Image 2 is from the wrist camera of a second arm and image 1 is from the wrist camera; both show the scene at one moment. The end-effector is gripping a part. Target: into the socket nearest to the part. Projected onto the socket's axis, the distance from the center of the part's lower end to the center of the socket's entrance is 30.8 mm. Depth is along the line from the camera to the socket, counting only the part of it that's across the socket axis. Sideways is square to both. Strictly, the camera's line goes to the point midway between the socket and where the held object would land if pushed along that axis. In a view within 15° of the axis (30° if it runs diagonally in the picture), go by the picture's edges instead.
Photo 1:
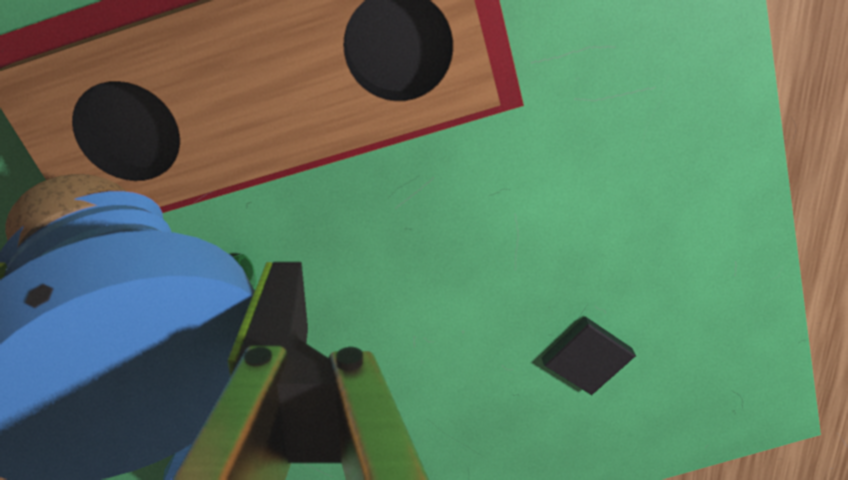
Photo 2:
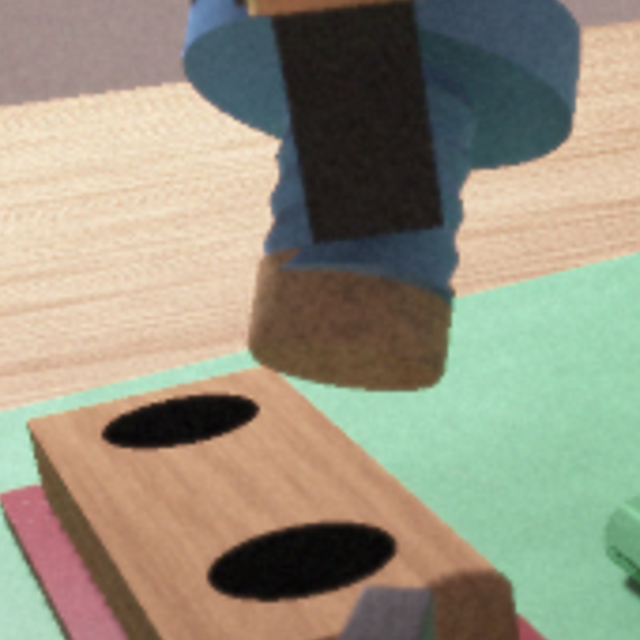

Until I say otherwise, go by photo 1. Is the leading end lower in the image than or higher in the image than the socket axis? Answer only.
lower

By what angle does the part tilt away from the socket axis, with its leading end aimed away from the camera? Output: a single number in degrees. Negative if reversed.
14

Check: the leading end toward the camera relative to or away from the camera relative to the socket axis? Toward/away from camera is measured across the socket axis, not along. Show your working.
Photo 1: leading end at (73, 220), socket at (126, 133)
Photo 2: leading end at (345, 368), socket at (302, 559)
Let g be the gap along the axis, d the offset away from photo 1's camera, and s the offset downward in photo 1
s ≈ 6.1 mm
In photo 1 it looks 24.1 mm out along the axis: 0.49 g + 0.87 d - 0.03 s = 24.1
In photo 2 it looks 26.4 mm out along the axis: 0.92 g - 0.31 d + 0.23 s = 26.4
Solving: g = 30.7 mm, d = 10.6 mm
=> away

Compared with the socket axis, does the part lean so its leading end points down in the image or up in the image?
up

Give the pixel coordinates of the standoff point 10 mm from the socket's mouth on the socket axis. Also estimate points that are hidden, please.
(112, 145)

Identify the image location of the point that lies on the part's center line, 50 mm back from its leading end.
(129, 371)

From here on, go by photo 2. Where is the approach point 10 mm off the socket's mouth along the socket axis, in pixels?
(291, 500)

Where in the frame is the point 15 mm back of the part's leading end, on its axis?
(358, 269)

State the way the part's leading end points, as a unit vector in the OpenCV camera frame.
[-0.09, 0.98, -0.17]

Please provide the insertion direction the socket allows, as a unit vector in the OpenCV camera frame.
[0.09, 0.91, 0.40]

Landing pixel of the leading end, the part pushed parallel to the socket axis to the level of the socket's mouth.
(378, 558)

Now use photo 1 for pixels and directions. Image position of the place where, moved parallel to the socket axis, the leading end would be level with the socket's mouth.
(120, 171)
